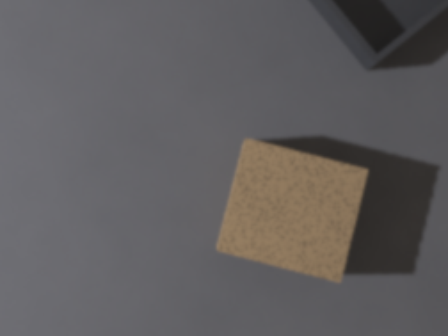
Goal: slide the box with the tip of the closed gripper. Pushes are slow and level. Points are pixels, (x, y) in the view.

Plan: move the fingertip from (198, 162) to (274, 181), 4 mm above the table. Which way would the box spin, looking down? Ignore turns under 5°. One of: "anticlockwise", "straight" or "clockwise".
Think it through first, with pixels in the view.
In the view, it goes mostly right.
The center of mass is at (290, 208).
The push's line passes above the center of mass.
Pushing right, above the center of mass, turns it clockwise.
Answer: clockwise
